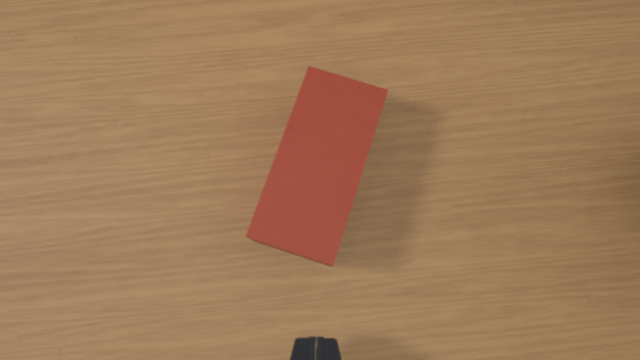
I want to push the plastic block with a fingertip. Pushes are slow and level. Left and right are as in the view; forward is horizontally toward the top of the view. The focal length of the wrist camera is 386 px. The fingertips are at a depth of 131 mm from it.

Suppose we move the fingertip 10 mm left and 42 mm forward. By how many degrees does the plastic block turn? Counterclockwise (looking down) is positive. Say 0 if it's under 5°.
-6

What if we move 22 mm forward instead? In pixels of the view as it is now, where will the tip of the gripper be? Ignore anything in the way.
(316, 279)

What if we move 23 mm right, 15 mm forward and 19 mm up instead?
(393, 304)

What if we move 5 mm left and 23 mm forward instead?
(301, 277)

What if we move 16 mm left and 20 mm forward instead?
(269, 285)
